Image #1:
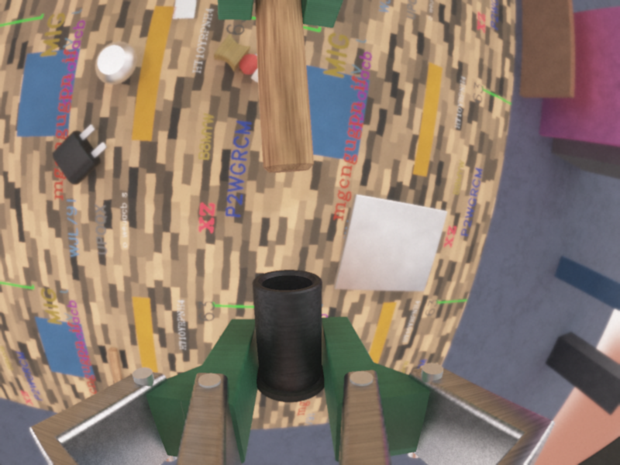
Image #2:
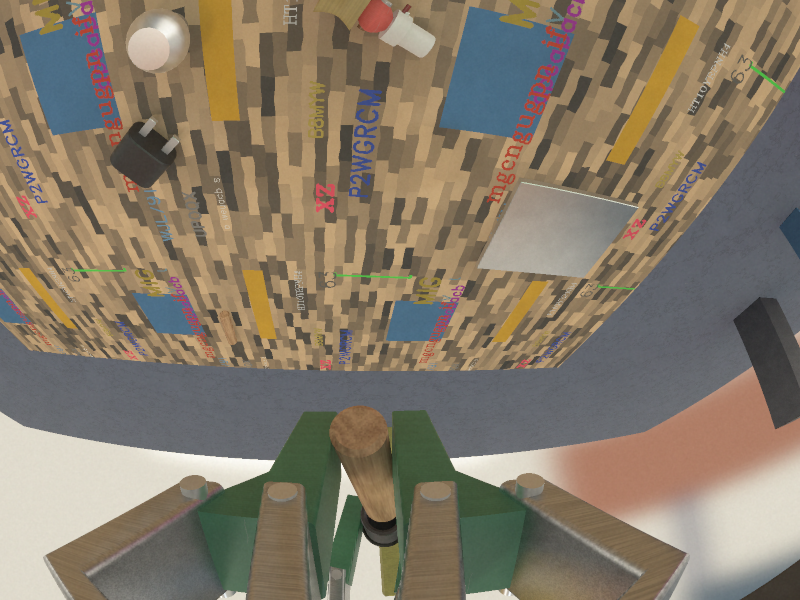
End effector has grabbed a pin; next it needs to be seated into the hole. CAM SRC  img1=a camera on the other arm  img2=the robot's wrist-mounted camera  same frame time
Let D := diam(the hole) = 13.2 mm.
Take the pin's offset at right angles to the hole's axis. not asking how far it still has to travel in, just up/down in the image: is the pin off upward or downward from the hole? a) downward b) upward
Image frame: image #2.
a
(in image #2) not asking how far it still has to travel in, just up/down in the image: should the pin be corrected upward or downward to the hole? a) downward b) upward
b
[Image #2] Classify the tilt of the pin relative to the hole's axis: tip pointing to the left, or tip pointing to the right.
Right
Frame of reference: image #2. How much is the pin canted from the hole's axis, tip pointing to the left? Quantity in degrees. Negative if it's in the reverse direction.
-3
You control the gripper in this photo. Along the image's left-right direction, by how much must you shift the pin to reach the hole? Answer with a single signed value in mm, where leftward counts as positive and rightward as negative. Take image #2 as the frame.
+0.7 mm
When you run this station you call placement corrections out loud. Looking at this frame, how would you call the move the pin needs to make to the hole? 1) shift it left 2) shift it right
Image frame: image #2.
1
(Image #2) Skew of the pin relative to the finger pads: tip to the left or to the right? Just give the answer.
Right
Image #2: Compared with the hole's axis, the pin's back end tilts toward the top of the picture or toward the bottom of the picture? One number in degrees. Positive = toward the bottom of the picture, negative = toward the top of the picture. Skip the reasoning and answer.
-3
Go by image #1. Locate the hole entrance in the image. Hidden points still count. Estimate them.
(287, 279)
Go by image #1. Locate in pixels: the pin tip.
(289, 171)
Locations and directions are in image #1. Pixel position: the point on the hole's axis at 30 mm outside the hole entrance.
(285, 162)
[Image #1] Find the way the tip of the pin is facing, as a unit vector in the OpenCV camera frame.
[0.07, 0.99, 0.15]
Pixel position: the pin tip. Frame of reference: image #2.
(382, 506)
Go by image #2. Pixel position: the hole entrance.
(382, 514)
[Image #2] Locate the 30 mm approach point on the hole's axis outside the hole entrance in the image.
(380, 499)
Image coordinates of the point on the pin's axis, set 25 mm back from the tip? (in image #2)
(375, 485)
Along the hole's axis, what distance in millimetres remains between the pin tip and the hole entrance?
27.9 mm
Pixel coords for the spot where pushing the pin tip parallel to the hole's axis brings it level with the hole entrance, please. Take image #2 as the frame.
(384, 519)
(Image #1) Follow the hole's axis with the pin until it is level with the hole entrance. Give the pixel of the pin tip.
(290, 282)
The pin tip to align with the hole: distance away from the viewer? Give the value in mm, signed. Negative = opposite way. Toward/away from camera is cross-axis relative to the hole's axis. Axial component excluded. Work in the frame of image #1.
2.0
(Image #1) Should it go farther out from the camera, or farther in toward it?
Farther out from the camera, 2.0 mm.
